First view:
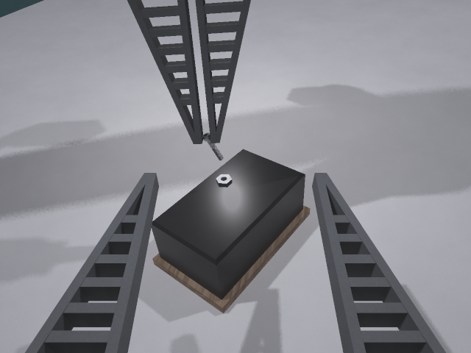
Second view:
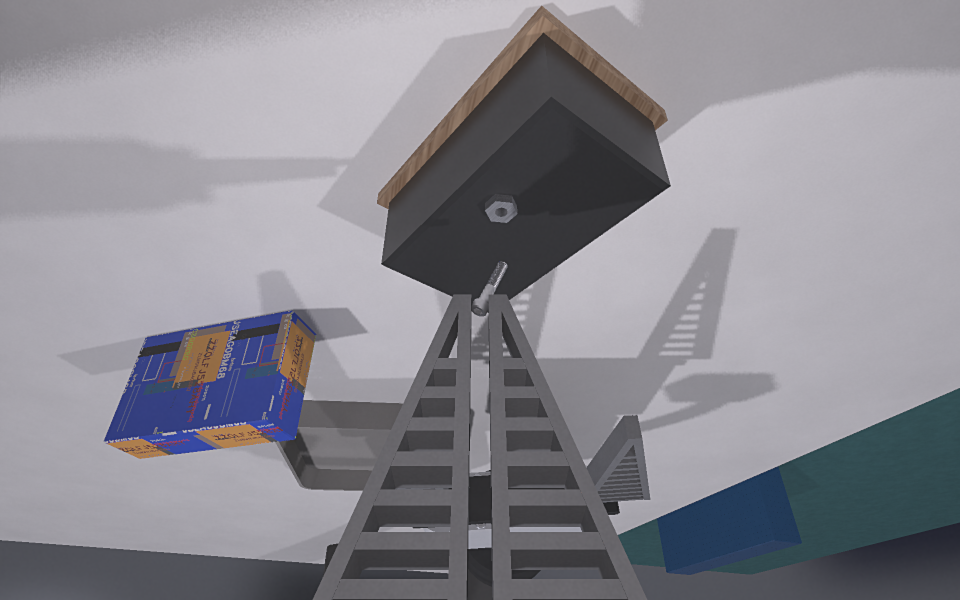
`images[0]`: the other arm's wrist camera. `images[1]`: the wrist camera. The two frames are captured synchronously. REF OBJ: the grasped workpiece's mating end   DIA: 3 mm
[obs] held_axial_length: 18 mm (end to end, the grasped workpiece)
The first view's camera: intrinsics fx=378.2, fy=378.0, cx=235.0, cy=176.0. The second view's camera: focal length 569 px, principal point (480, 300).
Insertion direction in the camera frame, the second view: [0.00, -0.81, 0.59]
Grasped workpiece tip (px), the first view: (221, 158)
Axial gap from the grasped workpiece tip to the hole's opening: 17.3 mm
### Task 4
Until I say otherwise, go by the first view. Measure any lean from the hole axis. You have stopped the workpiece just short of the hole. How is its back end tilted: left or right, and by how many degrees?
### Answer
Left, 23°
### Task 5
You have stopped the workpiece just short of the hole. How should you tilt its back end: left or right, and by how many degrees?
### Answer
Right, 23°
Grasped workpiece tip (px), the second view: (503, 264)
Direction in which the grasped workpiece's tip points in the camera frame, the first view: [0.46, 0.70, 0.55]
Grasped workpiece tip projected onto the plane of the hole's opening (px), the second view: (501, 220)
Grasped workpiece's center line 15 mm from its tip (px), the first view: (208, 138)
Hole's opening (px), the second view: (501, 212)
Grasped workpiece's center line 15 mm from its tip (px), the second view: (481, 304)
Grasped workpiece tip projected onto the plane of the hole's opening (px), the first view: (224, 182)
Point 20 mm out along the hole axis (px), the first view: (220, 151)
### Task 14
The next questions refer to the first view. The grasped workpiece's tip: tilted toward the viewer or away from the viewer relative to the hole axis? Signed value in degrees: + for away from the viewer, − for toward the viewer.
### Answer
-3
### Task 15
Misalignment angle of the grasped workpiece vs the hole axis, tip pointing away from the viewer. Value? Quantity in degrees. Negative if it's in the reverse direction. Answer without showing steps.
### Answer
-3
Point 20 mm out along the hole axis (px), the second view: (502, 264)
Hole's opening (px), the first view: (223, 178)
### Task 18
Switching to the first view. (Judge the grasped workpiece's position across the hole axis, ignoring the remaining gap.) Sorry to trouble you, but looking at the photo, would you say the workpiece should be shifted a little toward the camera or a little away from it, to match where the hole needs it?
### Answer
away
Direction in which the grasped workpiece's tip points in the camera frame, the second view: [0.40, -0.74, 0.55]
